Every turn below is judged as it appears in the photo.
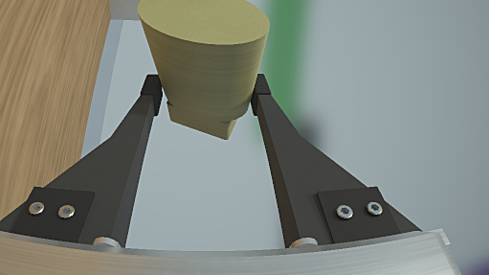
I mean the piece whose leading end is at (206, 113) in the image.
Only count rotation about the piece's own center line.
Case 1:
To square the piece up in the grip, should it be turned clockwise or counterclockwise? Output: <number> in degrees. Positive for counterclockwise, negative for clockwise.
23.2

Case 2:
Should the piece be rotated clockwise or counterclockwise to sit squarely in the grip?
counterclockwise
